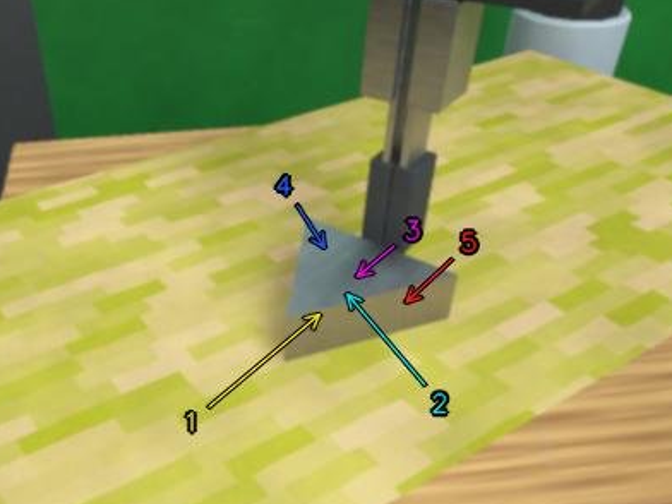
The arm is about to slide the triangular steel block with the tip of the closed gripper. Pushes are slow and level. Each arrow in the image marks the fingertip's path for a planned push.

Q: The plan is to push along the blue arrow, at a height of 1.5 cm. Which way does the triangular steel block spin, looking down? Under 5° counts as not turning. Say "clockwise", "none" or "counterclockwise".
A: counterclockwise
